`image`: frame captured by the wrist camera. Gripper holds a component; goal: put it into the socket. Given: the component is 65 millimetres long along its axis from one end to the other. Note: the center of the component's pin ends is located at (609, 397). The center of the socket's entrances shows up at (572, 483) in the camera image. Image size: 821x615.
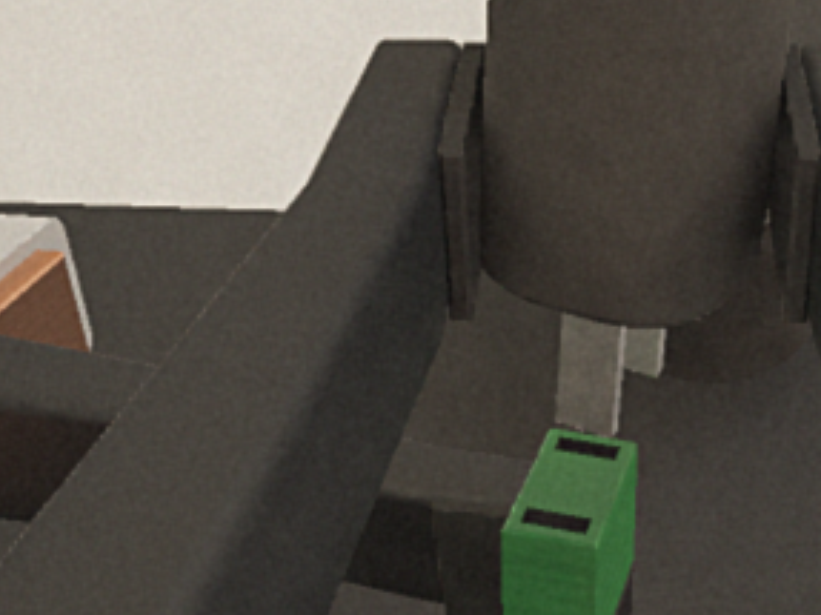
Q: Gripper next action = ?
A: Swing the component's back end 3° left and 2° toward the camera, pivoting on its tip. Twist it 8° counterclockwise, as seen from its back end. Move the component 0.39 cm left and 0.09 cm away from the camera. Then slide it straight in.
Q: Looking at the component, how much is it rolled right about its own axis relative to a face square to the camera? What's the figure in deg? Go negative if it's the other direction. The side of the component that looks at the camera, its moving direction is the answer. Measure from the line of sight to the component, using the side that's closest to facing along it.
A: -20
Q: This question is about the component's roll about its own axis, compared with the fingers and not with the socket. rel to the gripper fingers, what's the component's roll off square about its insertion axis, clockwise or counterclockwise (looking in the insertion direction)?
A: clockwise
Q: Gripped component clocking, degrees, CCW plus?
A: -22°
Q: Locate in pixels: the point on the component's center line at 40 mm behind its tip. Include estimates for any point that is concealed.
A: (638, 47)
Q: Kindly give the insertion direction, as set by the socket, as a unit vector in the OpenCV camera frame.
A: [-0.03, 0.89, 0.45]
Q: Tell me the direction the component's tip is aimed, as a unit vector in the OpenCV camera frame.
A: [-0.08, 0.91, 0.41]
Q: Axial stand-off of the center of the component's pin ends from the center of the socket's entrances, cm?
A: 1.24 cm
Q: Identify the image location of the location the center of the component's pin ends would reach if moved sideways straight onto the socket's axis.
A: (573, 392)
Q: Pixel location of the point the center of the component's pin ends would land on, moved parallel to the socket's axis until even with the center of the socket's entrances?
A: (607, 489)
